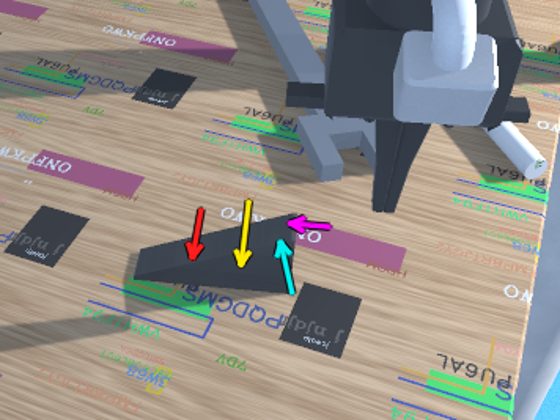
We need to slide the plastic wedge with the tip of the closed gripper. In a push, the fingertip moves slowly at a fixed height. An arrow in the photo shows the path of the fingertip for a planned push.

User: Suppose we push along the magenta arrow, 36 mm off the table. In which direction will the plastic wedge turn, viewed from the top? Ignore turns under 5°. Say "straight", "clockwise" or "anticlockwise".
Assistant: straight
